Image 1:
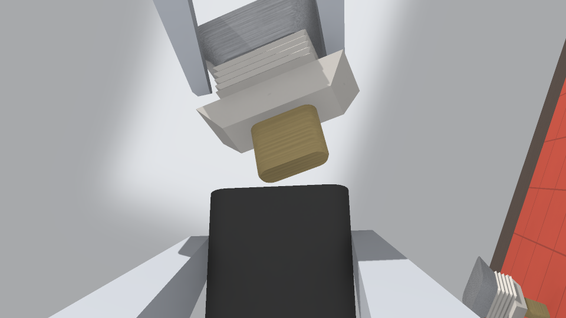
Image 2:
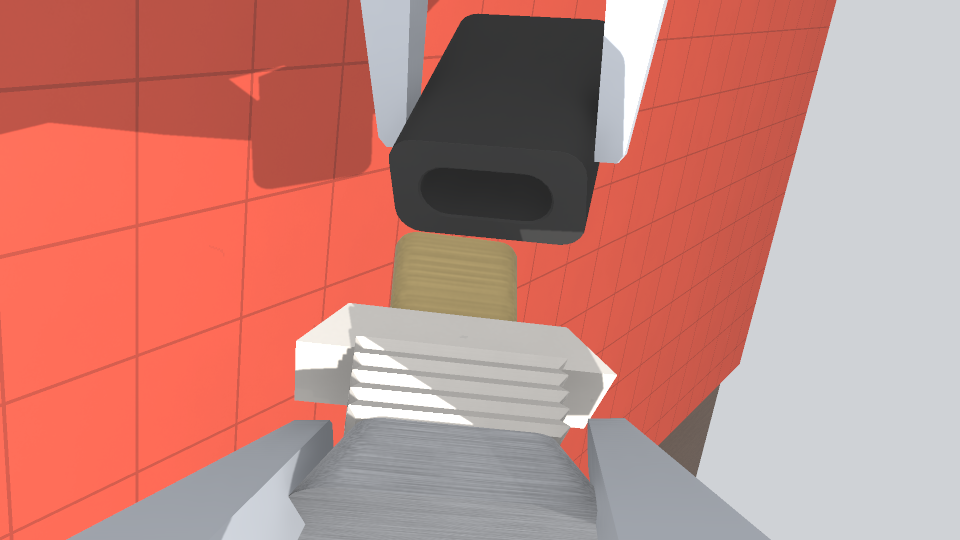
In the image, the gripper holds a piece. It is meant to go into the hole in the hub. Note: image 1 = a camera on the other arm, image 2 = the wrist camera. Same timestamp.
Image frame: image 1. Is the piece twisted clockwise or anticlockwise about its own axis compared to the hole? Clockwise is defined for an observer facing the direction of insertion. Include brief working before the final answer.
Across its leading end, its midline runs from (261, 179) to (327, 155)
Matched to the hole, that would run from (259, 174) to (328, 160)
So it's rolled about 15° clockwise
=> Clockwise
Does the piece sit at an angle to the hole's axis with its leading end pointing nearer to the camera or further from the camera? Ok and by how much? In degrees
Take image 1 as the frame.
16° nearer
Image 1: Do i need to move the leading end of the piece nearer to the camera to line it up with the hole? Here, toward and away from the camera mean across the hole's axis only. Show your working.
Image 1: leading end at (294, 167), hole at (282, 199)
Image 2: leading end at (456, 248), hole at (484, 196)
Let g be the gap along the axis, d the offset away from image 1's camera, and s the offset to the right in image 1
s ≈ 3.2 mm
In image 1 it looks 9.1 mm out along the axis: 0.95 g - 0.31 d = 9.1
In image 2 it looks 10.5 mm out along the axis: 0.61 g + 0.73 d + 0.32 s = 10.5
Solving: g = 10.9 mm, d = 3.9 mm
=> Yes
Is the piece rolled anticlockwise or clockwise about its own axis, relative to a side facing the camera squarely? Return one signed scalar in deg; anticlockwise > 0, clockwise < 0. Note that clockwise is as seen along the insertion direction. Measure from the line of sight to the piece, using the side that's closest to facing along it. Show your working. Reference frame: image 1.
Across its leading end, its midline runs from (261, 179) to (327, 155)
Square to the camera, that would run from (259, 175) to (328, 160)
So it's rolled about 13° clockwise
=> -13
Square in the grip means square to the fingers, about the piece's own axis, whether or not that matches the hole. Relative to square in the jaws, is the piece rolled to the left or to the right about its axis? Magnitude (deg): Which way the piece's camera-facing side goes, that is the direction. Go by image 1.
14° left
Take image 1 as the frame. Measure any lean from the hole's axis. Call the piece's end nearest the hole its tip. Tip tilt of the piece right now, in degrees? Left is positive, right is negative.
-9°
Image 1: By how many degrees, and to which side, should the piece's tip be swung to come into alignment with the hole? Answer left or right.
9 degrees, left
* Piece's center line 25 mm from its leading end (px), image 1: (280, 106)
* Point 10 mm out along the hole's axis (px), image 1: (282, 165)
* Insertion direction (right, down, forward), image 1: [0.01, 0.92, -0.38]
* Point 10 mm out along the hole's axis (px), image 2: (472, 228)
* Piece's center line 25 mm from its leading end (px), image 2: (451, 371)
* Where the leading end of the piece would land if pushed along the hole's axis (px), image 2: (470, 212)
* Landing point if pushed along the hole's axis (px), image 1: (294, 203)
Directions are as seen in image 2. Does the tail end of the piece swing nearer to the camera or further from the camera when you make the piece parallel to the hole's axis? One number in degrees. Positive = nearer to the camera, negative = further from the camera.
+11
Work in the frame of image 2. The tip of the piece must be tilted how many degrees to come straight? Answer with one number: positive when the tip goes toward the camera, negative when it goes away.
-11°
